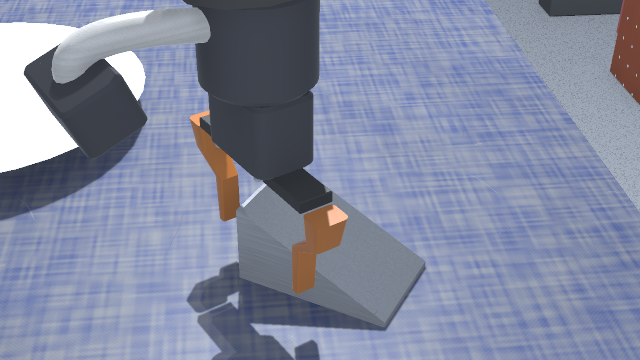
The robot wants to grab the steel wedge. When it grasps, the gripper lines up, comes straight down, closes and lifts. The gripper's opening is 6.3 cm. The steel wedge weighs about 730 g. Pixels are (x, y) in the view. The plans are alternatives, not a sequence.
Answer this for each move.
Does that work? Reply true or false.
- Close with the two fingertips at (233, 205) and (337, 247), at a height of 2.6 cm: false
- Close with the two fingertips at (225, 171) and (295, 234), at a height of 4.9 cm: false
